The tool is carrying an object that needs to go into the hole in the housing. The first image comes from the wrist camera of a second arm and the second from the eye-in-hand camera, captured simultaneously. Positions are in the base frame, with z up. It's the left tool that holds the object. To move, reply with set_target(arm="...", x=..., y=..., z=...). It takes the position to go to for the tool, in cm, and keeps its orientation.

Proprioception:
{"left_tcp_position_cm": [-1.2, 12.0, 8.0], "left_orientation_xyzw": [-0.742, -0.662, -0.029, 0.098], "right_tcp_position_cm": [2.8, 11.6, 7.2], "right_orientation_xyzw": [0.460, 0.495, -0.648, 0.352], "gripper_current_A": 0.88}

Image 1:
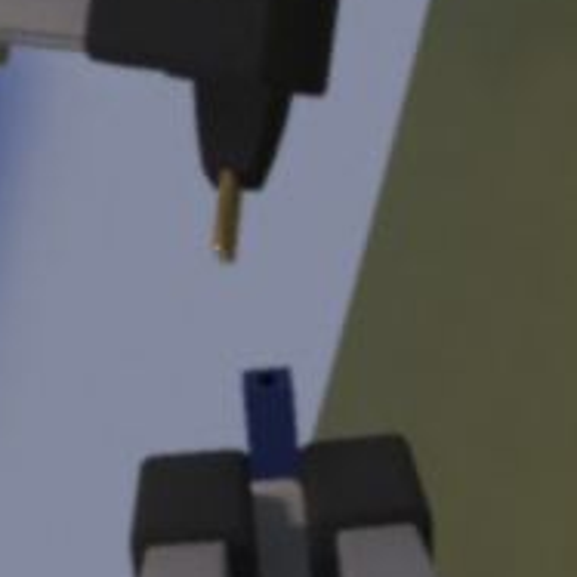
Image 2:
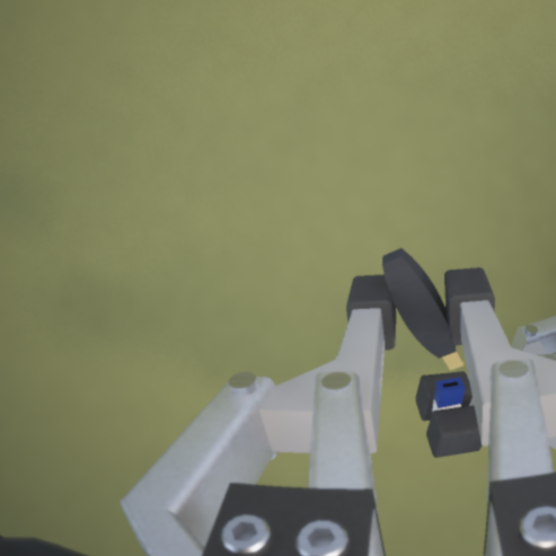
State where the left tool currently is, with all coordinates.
[-1.2, 12.0, 8.0]
